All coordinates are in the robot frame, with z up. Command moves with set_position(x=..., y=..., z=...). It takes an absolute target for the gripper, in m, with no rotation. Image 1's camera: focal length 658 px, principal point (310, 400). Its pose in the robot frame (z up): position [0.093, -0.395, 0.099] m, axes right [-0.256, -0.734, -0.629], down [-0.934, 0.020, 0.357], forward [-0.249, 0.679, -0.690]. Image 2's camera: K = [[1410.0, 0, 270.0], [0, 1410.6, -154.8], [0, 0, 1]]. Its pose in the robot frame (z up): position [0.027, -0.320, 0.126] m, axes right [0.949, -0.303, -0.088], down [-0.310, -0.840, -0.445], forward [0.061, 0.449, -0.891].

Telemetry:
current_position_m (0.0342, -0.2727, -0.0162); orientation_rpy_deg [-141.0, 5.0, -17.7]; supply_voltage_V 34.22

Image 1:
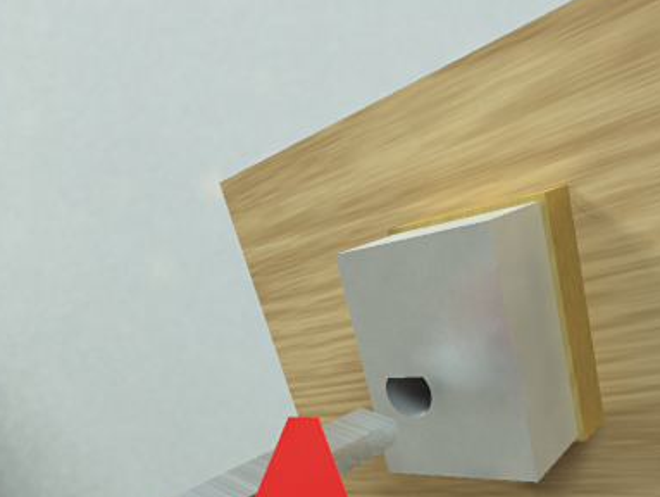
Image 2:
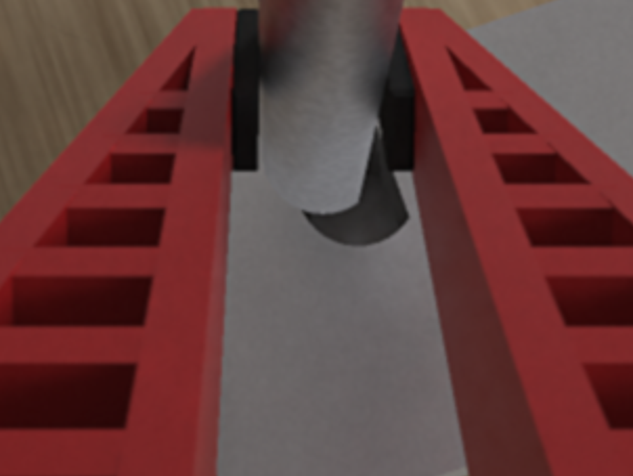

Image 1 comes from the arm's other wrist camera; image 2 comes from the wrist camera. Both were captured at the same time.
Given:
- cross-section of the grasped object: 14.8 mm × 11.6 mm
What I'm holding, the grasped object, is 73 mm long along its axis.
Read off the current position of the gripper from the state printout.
(0.0342, -0.2727, -0.0162)
